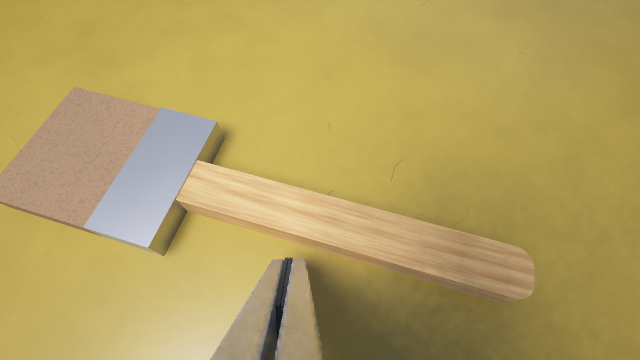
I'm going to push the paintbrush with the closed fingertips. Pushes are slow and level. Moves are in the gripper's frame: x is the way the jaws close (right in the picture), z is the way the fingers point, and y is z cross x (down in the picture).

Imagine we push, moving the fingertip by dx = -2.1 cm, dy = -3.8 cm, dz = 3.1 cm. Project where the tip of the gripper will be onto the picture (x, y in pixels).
(242, 153)

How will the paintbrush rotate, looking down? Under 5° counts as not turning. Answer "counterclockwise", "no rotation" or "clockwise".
counterclockwise
